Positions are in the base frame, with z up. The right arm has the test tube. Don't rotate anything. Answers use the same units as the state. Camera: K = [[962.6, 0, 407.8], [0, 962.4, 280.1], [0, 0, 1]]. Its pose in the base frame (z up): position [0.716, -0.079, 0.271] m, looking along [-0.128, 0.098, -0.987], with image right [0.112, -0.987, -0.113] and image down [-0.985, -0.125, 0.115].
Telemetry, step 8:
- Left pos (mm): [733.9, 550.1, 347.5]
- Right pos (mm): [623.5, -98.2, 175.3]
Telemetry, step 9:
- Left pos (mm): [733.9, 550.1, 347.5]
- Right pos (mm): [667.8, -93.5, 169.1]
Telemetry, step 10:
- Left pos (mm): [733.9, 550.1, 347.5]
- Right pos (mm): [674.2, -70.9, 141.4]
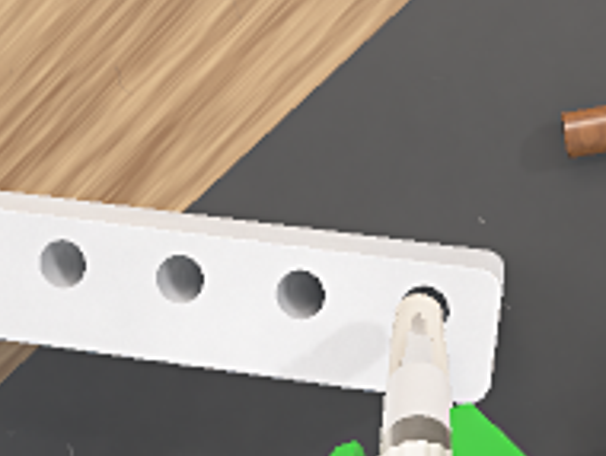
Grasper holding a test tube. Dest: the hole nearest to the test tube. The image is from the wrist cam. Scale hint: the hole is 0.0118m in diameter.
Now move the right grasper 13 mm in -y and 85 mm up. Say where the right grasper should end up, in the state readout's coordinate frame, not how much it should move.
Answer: [674.2, -83.9, 226.4]
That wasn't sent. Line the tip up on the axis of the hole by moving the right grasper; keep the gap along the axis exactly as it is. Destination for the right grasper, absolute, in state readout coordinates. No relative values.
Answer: [673.9, -71.0, 141.4]
